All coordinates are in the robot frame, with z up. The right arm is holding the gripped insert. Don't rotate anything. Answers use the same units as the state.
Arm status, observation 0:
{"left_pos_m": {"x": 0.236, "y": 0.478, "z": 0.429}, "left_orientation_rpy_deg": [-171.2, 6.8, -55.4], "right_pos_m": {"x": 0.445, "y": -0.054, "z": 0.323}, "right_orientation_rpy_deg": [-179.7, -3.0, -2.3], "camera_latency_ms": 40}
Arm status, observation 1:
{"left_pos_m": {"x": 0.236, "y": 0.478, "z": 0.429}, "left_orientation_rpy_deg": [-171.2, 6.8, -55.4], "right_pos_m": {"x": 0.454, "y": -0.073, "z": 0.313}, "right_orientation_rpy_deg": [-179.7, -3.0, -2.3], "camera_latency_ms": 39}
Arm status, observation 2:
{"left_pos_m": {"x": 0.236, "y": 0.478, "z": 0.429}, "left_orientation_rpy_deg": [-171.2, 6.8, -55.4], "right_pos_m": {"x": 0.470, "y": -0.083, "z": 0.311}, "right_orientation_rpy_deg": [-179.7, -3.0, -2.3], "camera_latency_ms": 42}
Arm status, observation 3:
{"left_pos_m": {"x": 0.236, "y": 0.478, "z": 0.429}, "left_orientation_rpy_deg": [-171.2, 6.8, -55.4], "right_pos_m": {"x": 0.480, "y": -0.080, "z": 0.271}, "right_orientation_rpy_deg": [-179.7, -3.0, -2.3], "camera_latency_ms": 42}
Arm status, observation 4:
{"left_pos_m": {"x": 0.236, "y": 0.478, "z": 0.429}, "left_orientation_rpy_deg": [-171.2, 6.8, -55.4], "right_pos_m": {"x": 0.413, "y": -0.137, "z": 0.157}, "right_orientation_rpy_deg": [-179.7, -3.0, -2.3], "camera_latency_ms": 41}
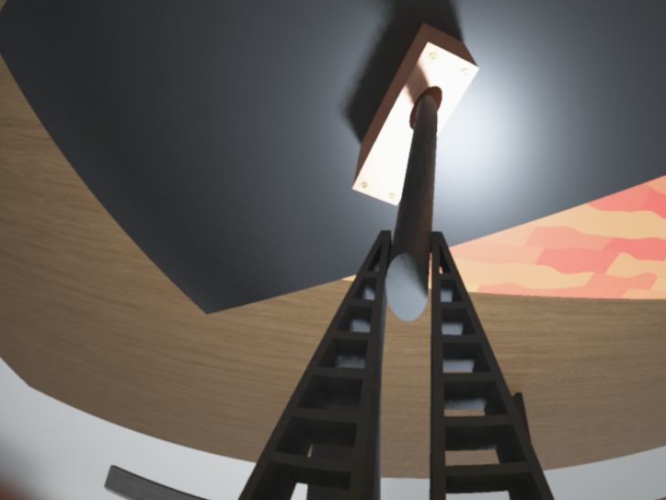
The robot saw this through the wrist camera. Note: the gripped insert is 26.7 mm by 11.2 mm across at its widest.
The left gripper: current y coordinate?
0.478 m
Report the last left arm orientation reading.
[-171.2, 6.8, -55.4]
